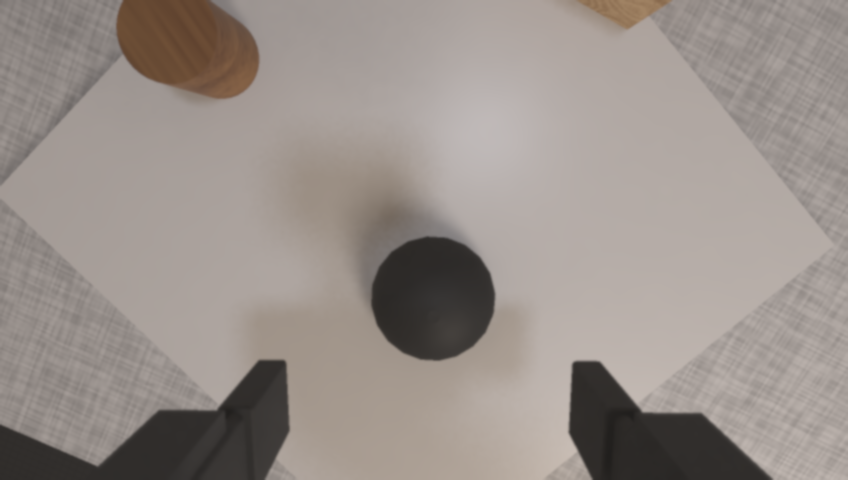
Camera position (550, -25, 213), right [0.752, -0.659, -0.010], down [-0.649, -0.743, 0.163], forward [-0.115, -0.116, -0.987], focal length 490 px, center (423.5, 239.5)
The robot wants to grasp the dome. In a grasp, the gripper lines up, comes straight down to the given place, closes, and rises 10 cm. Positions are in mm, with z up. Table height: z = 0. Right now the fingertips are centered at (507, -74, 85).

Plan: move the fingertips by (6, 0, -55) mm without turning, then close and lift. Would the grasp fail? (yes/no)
yes

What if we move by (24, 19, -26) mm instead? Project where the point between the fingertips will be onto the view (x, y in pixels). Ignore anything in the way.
(446, 270)

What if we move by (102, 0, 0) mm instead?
(730, 152)

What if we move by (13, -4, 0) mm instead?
(473, 379)

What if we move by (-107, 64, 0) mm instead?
(2, 469)
